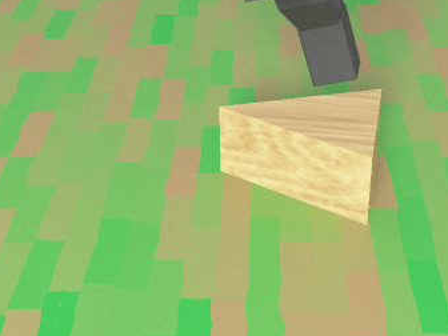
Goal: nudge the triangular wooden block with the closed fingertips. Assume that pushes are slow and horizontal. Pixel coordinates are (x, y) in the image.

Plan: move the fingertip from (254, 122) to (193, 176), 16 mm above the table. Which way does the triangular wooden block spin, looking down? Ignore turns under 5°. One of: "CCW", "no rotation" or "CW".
CCW
